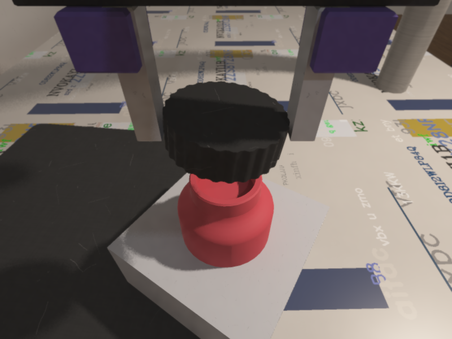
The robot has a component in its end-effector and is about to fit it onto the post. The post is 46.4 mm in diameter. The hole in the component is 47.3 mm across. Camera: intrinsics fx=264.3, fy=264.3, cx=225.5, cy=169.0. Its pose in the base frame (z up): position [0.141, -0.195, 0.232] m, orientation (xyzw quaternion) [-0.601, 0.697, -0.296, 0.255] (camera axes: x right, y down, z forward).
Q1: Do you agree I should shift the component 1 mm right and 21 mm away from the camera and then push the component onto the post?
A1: No. Tilt the component's upper end 6° left, pivoting on its bottom. Then make that move, and slide it straight on.

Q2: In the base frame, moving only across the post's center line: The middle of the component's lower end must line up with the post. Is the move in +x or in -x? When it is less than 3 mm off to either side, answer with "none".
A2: +x

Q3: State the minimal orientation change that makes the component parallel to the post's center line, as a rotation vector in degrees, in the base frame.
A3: [-6, 1, 0]

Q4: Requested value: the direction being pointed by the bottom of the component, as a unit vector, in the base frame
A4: [0.02, 0.11, -0.99]

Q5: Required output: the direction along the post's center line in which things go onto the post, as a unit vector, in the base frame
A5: [0.00, 0.00, -1.00]

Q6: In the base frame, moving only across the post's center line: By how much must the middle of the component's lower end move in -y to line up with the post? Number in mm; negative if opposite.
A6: 4

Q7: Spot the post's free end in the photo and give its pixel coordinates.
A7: (225, 176)

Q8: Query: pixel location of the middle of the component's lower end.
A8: (223, 141)

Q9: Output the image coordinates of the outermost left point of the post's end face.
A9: (190, 176)

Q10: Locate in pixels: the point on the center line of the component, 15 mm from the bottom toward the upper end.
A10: (227, 112)

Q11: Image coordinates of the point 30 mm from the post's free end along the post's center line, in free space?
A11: (225, 138)

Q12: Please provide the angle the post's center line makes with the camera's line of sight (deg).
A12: 45°

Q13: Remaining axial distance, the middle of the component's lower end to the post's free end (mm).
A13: 44 mm

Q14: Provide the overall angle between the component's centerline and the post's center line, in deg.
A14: 6°
